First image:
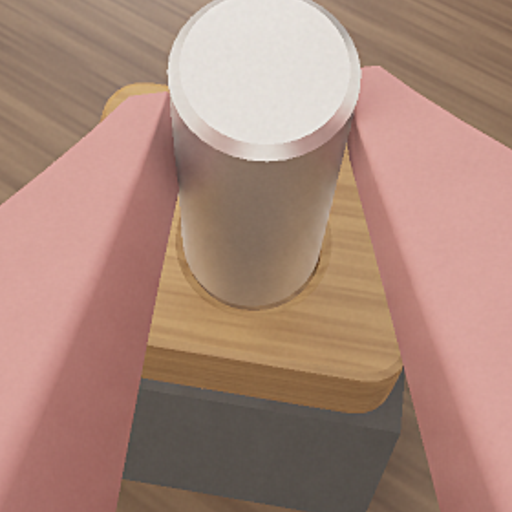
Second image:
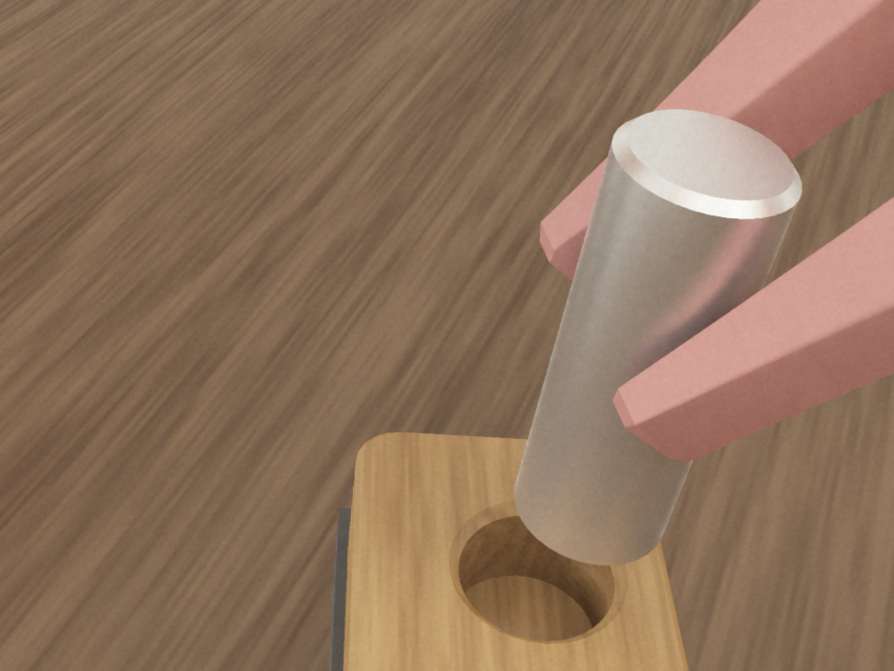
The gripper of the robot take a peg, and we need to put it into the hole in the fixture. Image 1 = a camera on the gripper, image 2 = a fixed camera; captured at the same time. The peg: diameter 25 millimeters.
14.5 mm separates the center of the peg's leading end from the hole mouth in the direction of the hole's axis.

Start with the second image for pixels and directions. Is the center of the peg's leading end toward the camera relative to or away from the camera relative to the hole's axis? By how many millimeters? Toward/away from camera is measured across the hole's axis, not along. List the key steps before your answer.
The second image: tip at [587, 511], hole at [538, 568]
The first image: tip at [251, 239], hole at [253, 239]
Let g be the gap along the axis, d the offset away from the second image's camera, and s the offset to the right in the second image
s ≈ 5.4 mm
In the second image it looks 10.8 mm out along the axis: 0.65 g + 0.76 d - 0.01 s = 10.8
In the first image it looks -0.4 mm across the axis (right is positive): 0.93 d - 0.38 s = -0.4
Solving: g = 14.6 mm, d = 1.8 mm
So: Away, 1.8 mm
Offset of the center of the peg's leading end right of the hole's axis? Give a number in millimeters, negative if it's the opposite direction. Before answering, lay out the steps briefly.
Tip at [587, 511], hole at [538, 568]
Gap along the axis ≈ 14.5 mm
Pushed straight in, it lands at [571, 568]
Its miss has a component of 32.3 px right
Scale that way ≈ 5.95 px/mm
Offset = 32.3 / 5.95 = 5.4 mm
So: +5.4
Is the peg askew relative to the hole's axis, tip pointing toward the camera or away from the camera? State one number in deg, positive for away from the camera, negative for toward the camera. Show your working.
Tip at [587, 511]
50 mm back along its center line: [672, 264]
If it were straight, that would be at [655, 264]
The difference has a component of 4.5 px away from the camera
At about 4.12 px/mm, that's 4.5 / 4.12 = 1.1 mm
Its back end leans asin(1.1 / 50) = 1° that way, so its tip points toward the camera
So: -1
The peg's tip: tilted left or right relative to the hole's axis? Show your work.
Tip at [587, 511]
50 mm back along its center line: [672, 264]
If it were straight, that would be at [655, 264]
The difference has a component of 16.4 px right
At about 7.41 px/mm, that's 16.4 / 7.41 = 2.2 mm
Its back end leans asin(2.2 / 50) = 3° that way, so its tip points left
So: Left
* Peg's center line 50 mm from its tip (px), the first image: [260, 123]
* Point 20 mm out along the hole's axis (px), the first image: [256, 197]
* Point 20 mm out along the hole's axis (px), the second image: [558, 486]
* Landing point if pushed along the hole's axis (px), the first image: [249, 267]
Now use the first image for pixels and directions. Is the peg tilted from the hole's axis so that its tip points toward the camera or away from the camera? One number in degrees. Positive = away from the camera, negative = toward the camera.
+3
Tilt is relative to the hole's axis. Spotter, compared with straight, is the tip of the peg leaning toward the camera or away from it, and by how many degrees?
Away from the camera, 3°
